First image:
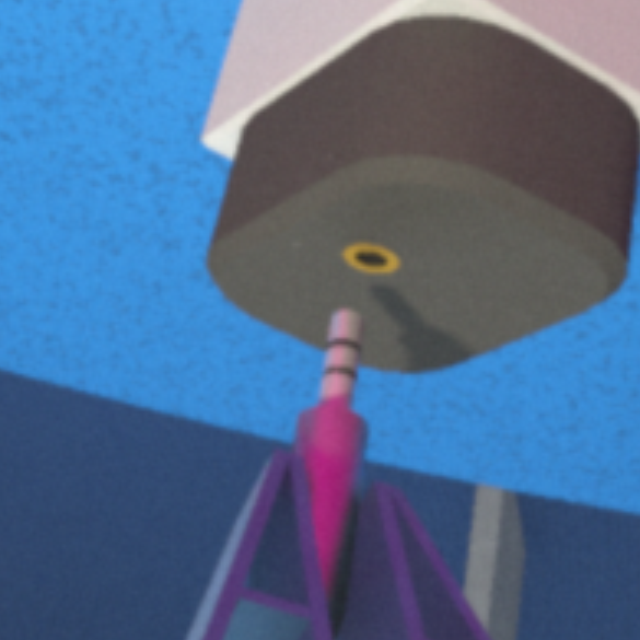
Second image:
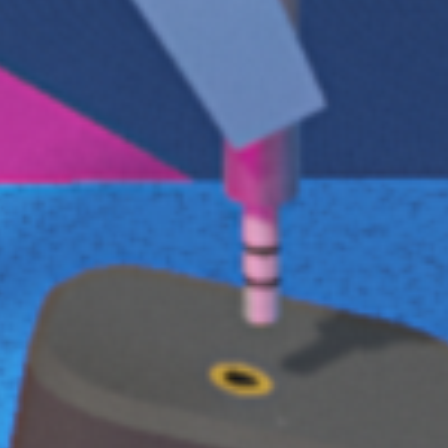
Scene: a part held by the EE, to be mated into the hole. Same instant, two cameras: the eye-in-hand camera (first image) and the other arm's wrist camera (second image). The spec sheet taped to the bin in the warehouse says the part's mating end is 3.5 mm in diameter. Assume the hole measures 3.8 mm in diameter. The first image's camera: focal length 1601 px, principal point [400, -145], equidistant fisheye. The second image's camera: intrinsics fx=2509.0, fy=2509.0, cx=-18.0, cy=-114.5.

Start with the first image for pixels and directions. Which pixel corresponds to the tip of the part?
[348, 316]

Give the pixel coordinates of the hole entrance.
[371, 258]

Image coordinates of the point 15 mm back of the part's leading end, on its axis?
[331, 433]

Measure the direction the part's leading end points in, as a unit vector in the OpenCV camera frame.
[0.09, -0.59, 0.80]

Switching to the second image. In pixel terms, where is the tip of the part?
[262, 319]

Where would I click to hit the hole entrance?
[240, 379]

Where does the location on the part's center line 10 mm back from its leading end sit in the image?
[262, 227]

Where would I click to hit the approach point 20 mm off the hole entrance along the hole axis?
[280, 197]

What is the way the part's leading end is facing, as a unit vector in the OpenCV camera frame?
[0.03, 0.95, 0.29]

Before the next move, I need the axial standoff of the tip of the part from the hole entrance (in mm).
7.2 mm

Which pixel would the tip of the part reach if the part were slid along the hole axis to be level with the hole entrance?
[248, 384]

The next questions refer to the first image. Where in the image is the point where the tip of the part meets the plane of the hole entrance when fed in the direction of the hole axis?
[361, 258]

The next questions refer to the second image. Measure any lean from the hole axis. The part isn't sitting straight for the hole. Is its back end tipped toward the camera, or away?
Toward

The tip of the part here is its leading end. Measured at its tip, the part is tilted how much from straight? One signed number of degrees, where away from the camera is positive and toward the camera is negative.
+3°
